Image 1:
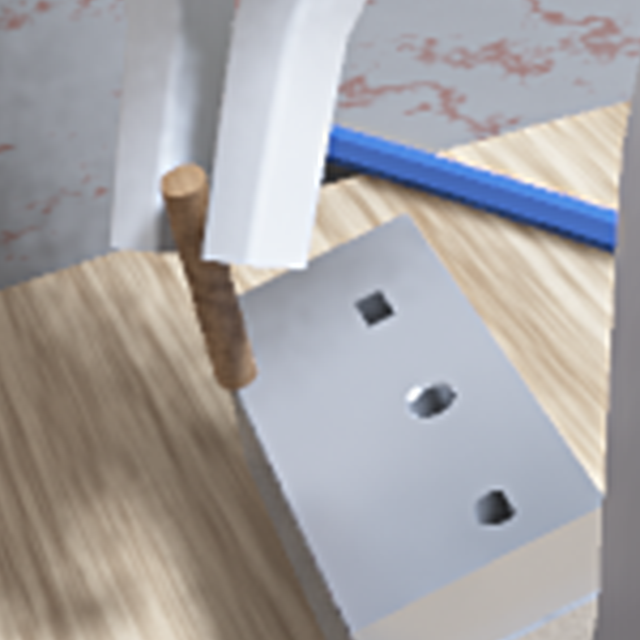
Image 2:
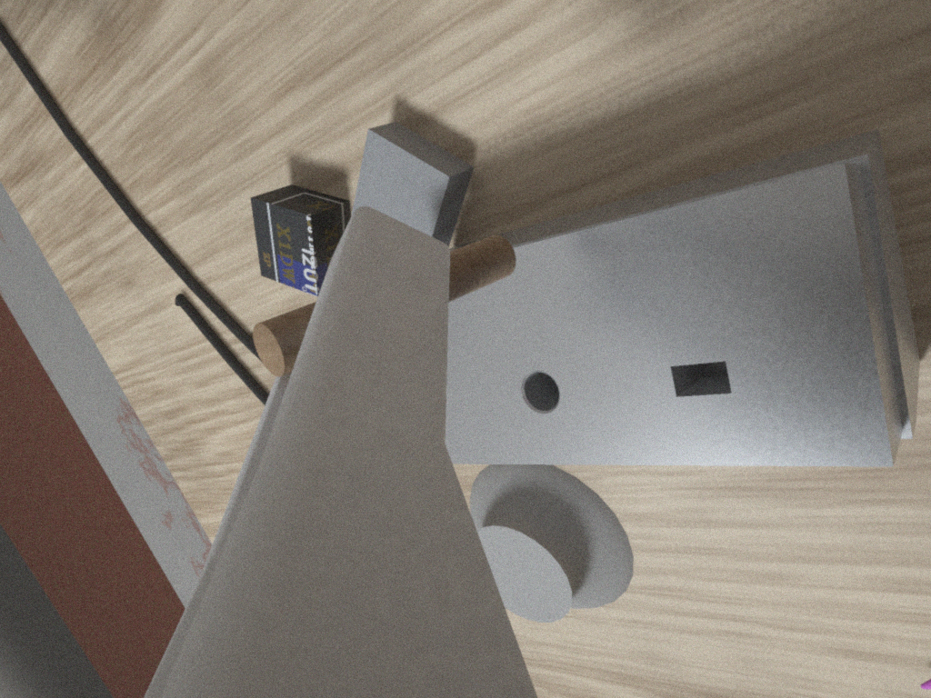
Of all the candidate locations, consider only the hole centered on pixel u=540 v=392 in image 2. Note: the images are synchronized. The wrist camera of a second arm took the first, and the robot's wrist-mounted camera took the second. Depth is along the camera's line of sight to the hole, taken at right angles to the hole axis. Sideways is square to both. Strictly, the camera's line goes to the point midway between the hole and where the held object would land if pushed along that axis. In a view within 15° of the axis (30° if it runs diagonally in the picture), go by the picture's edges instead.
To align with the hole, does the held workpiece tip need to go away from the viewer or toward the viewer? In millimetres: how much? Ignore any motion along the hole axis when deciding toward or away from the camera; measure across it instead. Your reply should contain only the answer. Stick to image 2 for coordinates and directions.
away, 10.6 mm

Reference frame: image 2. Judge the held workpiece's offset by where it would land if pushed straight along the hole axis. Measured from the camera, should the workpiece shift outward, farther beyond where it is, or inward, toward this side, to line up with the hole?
Outward

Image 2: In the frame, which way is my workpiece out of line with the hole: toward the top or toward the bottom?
top

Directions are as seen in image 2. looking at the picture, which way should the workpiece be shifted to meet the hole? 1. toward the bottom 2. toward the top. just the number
1

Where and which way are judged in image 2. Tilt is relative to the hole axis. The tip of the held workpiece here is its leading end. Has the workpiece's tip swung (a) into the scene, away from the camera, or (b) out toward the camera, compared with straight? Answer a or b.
b

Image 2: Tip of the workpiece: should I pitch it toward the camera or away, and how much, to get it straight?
Away, 12.1°

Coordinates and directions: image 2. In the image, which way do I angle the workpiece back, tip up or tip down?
Tip down
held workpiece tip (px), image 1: (236, 374)
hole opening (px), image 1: (430, 399)
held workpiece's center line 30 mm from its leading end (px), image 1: (190, 209)
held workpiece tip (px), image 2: (499, 256)
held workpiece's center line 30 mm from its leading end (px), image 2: (309, 333)
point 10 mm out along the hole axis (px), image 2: (505, 410)
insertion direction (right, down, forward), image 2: [0.60, -0.22, 0.77]
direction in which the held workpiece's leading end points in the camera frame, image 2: [0.70, -0.36, 0.61]
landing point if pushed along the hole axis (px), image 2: (549, 247)
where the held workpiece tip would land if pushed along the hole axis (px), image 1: (272, 444)

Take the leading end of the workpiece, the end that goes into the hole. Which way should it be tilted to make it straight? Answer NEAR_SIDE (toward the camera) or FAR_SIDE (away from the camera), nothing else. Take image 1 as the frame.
NEAR_SIDE

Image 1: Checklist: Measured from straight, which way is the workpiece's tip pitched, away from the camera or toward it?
The tip is pitched 10.8° away from the camera.
